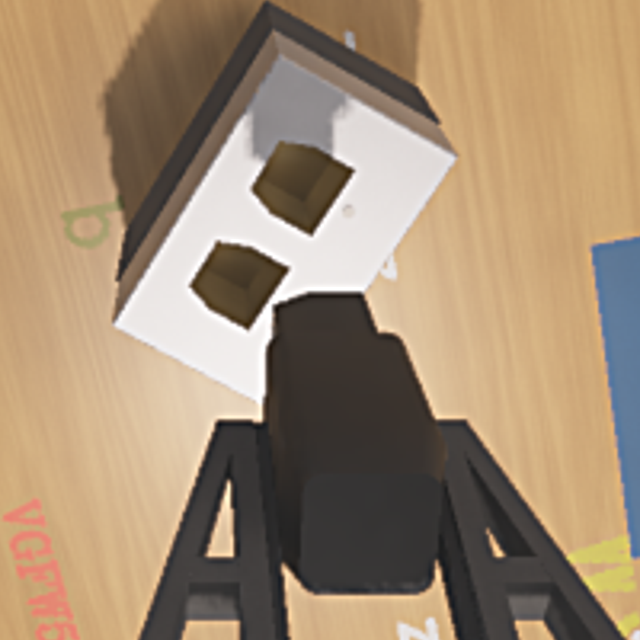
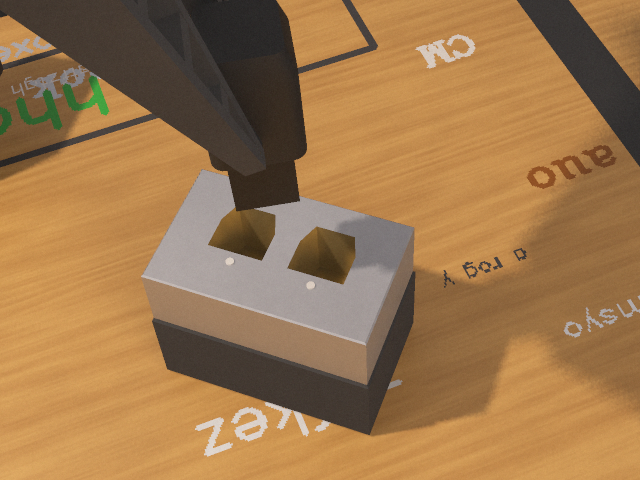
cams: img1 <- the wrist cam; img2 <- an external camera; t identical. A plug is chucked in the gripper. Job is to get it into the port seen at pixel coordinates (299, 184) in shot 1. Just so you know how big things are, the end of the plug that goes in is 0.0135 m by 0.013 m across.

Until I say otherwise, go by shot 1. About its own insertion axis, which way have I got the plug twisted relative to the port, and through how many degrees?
Counterclockwise, through 29.5 degrees.
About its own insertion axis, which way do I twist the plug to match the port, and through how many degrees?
Clockwise, through 29.5 degrees.
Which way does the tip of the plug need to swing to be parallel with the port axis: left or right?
Right
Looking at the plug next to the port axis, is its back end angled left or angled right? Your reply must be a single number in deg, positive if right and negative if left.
2.0
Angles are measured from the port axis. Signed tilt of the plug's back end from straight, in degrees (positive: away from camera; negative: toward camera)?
+1.9°
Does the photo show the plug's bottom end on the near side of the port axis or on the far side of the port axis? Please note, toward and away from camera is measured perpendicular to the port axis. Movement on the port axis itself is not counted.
Far side
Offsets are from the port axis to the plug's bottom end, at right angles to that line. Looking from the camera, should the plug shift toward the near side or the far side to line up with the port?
Near side
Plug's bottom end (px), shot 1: (315, 332)
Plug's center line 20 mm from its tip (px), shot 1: (335, 406)
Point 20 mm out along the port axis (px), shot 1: (308, 229)
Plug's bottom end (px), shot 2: (264, 182)
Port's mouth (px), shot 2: (325, 253)
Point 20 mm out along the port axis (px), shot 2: (321, 201)
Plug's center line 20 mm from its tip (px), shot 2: (253, 122)
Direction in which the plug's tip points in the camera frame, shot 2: [0.06, 0.55, 0.83]
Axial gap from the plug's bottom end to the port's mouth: 30.2 mm
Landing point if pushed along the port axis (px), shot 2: (275, 263)
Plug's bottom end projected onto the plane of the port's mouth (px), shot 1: (300, 251)
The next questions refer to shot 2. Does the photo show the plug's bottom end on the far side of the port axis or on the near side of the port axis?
Near side
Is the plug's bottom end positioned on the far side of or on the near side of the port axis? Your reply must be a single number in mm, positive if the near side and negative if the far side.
1.2
